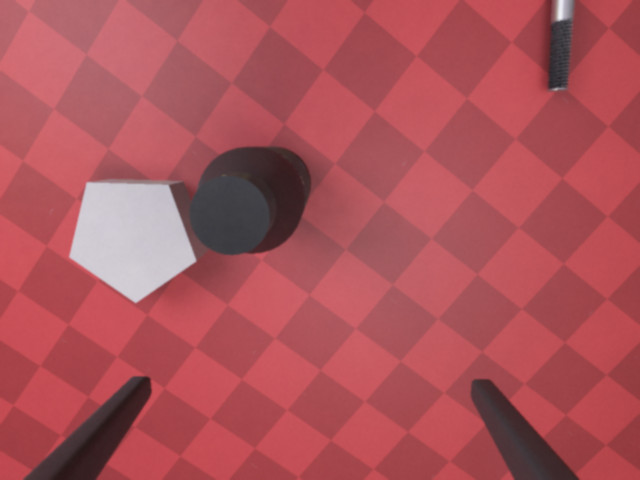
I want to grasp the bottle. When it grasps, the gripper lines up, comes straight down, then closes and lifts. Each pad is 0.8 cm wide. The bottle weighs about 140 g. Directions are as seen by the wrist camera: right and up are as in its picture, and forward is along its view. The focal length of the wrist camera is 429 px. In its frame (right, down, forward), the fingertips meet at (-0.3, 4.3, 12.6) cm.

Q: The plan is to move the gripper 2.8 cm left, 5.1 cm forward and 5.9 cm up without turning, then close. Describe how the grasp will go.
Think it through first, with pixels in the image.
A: Open fingertips: (133, 203) and (360, 203)
Their height above the table: 10.3 cm
Way in: clear.
The fingers overlap it by 2.9 cm from their tips.
Width at the pads: 3.5 cm
Once gripped, the pads press on it about 30° from head-on.
Weight: about 140 g
Center of mass: (261, 193), 0.1 cm horizontally from the middle of where it's gripped
The pads can hold that.
Answer: It's held firmly, and lifts cleanly.

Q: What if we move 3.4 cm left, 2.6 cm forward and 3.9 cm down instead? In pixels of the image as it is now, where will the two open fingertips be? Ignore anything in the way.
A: (83, 470) and (347, 474)

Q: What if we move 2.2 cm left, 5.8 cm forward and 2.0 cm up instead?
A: (154, 293) and (372, 294)

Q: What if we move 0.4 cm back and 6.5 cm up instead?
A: (146, 164) and (475, 164)

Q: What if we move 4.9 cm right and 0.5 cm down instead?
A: (318, 402) and (639, 405)

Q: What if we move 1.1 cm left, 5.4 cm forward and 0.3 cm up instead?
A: (174, 336) and (398, 338)

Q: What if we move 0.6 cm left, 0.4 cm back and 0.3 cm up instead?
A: (125, 378) and (455, 381)

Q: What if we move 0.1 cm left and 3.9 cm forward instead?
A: (188, 351) and (432, 353)

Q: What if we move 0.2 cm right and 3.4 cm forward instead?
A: (190, 355) and (443, 357)
